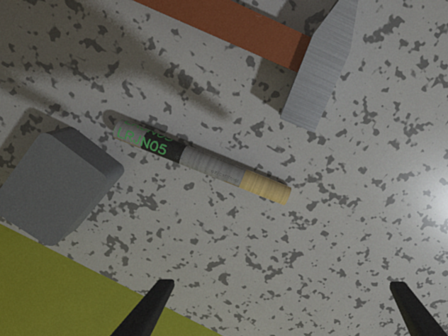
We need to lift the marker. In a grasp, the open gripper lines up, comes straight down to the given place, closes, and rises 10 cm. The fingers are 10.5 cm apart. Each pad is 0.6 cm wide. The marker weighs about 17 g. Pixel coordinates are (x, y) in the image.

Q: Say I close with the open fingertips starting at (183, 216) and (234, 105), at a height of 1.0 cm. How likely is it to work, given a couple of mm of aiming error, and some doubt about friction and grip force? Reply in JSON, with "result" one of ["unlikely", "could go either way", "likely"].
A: {"result": "could go either way"}
